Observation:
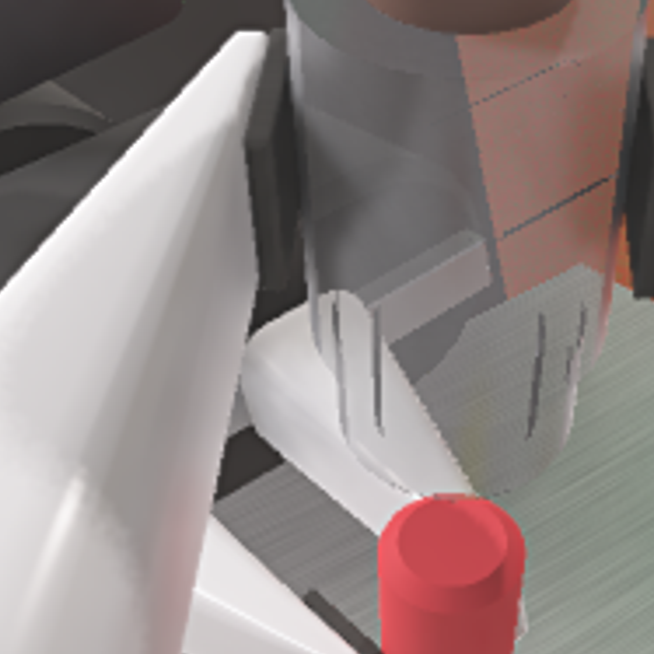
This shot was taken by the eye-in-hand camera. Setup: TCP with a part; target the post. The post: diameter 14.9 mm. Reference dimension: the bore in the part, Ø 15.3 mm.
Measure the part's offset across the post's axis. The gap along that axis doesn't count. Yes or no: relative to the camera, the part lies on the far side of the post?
Yes

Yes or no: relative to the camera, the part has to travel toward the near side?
Yes

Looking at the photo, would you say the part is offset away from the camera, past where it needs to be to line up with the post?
Yes
